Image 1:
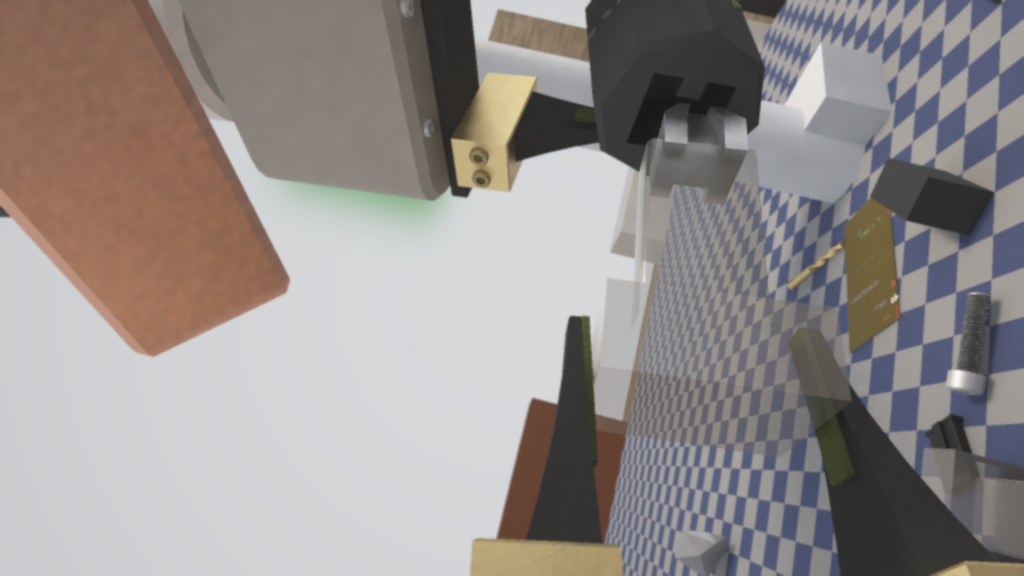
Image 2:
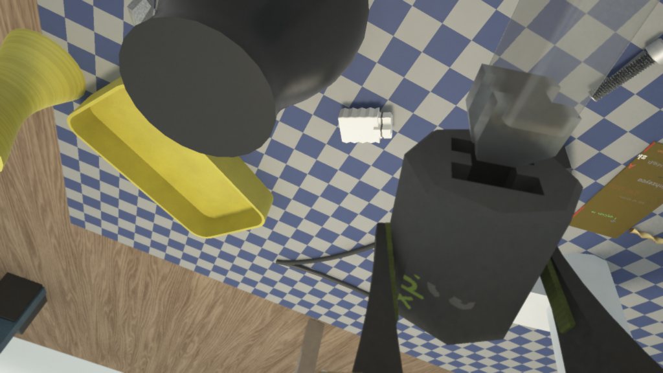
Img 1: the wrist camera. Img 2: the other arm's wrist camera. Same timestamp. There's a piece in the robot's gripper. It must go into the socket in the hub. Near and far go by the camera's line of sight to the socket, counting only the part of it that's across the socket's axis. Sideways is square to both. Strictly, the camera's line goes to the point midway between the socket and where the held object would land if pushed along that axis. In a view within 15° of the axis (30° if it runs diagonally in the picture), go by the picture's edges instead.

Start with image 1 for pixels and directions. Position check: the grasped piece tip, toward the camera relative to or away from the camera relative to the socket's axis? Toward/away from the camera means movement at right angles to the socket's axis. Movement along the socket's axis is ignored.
away
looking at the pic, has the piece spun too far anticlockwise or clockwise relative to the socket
anticlockwise
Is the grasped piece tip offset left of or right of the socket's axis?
right
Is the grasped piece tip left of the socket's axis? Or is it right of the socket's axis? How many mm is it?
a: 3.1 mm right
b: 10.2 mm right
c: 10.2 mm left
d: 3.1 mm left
a
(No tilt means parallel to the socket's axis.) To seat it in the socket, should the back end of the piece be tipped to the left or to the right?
right
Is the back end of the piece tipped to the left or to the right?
left
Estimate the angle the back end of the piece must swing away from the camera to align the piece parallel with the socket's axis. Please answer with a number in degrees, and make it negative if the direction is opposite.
-2.6
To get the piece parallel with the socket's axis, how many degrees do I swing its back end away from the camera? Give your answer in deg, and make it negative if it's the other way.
-2.6
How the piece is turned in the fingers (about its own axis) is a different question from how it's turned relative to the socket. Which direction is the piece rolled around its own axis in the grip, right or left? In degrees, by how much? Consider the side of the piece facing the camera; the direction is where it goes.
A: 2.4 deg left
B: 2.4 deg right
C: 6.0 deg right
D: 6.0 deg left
A
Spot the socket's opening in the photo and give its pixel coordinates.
[679, 116]
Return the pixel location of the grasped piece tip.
[694, 121]
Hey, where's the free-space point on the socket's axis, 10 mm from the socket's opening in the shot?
[685, 143]
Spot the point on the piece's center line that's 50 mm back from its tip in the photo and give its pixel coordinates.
[697, 304]
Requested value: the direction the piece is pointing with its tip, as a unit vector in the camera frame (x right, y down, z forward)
[0.15, -0.83, 0.53]
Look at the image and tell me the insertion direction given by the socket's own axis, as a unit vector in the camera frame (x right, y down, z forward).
[0.03, -0.78, 0.62]
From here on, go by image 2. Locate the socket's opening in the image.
[493, 163]
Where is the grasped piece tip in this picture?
[492, 151]
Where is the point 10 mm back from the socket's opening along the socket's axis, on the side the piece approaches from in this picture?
[507, 125]
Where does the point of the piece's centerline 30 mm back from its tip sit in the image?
[564, 26]
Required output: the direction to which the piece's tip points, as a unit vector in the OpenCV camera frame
[-0.16, 0.71, 0.68]
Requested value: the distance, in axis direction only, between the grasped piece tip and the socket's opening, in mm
1.2 mm
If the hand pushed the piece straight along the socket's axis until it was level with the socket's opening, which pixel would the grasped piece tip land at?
[491, 155]
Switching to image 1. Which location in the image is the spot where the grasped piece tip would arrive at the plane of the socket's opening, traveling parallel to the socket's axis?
[694, 118]
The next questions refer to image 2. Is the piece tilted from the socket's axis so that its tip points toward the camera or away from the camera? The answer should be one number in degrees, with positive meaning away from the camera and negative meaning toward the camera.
4.1
